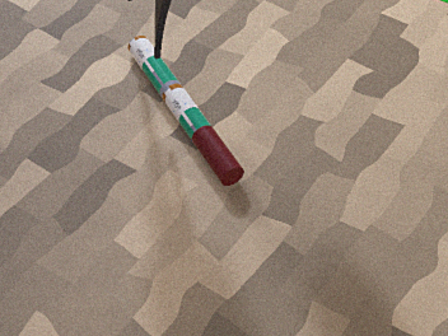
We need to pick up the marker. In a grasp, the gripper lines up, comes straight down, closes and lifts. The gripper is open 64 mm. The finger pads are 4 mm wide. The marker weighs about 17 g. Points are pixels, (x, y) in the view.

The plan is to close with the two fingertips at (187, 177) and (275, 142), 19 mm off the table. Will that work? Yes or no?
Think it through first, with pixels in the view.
Way in: clear.
Between the pads: nothing. They close 3 mm short of it.
Answer: No
